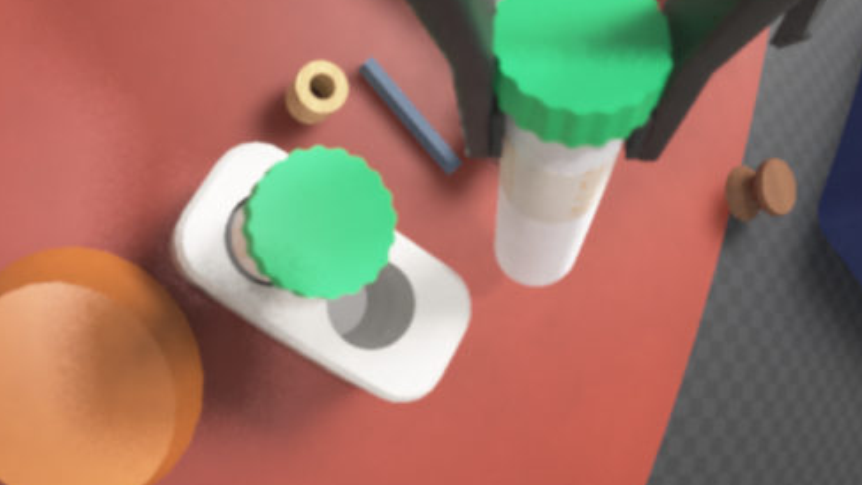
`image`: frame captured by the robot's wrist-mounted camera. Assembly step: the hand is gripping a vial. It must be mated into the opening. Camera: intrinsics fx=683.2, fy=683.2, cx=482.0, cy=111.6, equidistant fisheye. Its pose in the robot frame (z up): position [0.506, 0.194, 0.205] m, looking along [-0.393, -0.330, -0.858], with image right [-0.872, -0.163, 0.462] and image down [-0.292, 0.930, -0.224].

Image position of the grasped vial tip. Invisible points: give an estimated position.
(535, 248)
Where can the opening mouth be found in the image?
(371, 303)
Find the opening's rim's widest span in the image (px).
93 px
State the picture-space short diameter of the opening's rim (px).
89 px
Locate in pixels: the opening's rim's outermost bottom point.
(373, 350)
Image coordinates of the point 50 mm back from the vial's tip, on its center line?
(555, 162)
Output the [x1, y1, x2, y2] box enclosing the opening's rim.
[326, 257, 415, 350]
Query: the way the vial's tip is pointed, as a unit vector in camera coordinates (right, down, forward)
[-0.01, 0.50, 0.86]
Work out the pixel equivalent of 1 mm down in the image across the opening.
4.0
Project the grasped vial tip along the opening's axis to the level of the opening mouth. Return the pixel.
(510, 250)
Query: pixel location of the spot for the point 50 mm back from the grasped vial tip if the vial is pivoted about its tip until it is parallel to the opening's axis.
(670, 232)
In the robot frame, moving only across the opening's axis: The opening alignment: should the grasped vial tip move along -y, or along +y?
+y
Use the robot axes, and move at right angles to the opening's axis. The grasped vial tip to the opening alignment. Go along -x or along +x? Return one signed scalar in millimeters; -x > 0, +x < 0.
-35.6
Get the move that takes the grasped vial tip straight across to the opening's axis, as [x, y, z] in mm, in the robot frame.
[35.6, 21.2, 0.0]
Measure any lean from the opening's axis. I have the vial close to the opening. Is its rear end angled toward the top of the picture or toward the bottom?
Top
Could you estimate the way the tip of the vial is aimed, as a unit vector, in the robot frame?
[-0.48, 0.18, -0.86]
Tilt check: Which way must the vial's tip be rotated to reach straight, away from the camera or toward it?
The tip must be rotated 27° toward the camera.
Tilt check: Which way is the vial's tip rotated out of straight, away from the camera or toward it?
The tip is rotated 27° away from the camera.
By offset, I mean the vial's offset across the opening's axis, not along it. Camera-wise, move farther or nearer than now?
Nearer
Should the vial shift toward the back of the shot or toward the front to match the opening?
Toward the front
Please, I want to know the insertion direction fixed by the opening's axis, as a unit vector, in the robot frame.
[0.00, 0.00, -1.00]
